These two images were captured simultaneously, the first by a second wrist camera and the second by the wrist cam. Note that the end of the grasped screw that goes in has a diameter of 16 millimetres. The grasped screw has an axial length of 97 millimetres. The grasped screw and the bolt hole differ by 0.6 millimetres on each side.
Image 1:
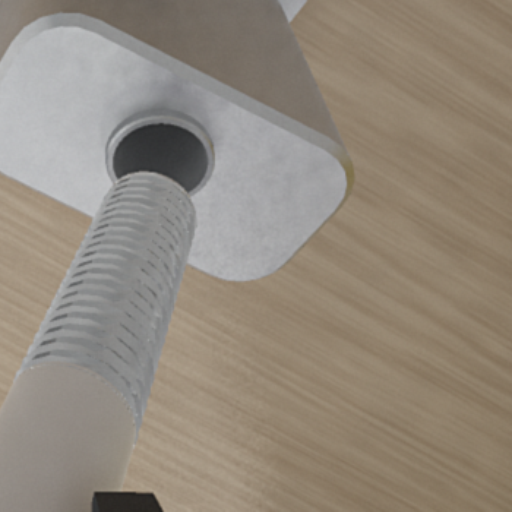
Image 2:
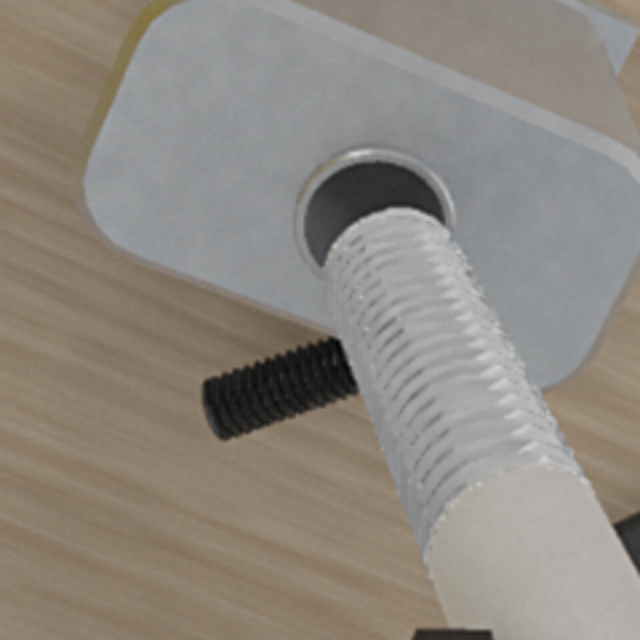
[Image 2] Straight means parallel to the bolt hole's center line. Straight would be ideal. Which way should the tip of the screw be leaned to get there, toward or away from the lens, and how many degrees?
Away from the lens, 5°
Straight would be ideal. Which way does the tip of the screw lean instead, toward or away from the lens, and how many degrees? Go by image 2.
Toward the lens, 5°
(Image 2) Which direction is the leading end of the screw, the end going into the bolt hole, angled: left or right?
left
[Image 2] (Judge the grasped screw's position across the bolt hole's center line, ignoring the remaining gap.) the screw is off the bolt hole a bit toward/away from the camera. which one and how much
toward, 1 mm
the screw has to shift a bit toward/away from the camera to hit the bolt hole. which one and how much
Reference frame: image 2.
away, 1 mm
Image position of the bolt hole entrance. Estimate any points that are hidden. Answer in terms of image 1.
(159, 162)
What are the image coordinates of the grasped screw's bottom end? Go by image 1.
(150, 211)
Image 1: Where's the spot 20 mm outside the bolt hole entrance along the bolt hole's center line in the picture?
(167, 232)
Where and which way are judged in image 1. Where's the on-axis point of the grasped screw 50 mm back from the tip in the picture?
(71, 415)
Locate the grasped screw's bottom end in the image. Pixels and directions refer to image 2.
(390, 268)
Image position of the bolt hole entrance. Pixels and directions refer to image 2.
(375, 226)
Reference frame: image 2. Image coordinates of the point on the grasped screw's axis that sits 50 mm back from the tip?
(514, 536)
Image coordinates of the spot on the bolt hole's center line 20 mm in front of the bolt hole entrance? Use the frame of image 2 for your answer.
(366, 292)
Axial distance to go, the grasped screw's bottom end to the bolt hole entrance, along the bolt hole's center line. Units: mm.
14 mm
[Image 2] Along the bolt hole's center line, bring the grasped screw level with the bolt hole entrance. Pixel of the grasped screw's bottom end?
(395, 222)
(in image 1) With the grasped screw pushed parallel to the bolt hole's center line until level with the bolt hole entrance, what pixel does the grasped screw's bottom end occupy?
(146, 163)
